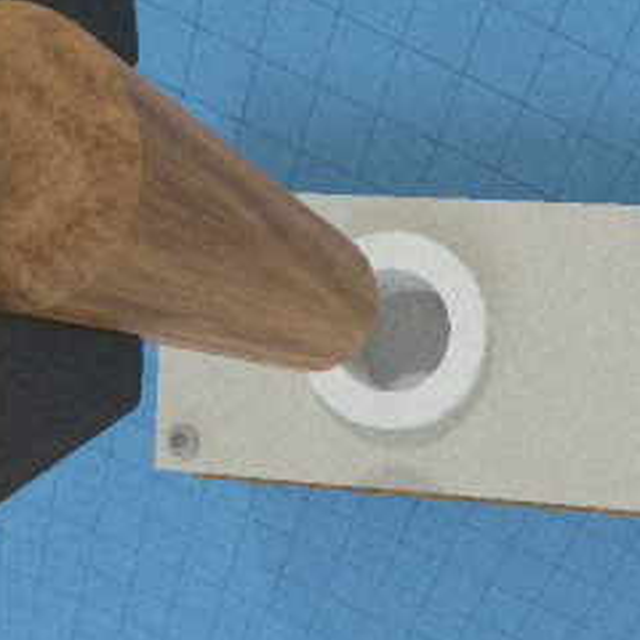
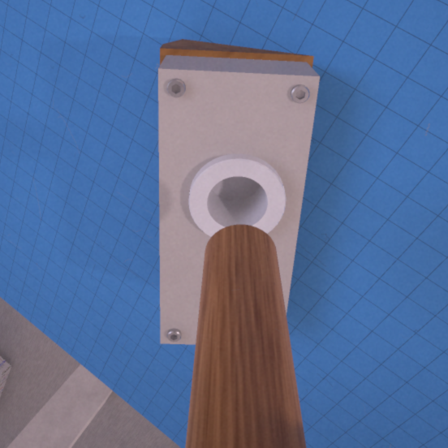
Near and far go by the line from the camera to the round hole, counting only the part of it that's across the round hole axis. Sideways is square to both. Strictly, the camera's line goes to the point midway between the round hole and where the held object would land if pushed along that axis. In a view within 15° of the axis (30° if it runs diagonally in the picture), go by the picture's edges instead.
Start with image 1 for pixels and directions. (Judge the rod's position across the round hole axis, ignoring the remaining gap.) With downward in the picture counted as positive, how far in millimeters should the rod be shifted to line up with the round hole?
-2.0 mm
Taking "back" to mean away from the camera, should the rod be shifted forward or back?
forward
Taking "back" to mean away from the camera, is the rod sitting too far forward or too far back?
too far back
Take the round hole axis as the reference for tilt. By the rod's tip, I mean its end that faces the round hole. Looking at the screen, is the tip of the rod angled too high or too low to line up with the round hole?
Too high
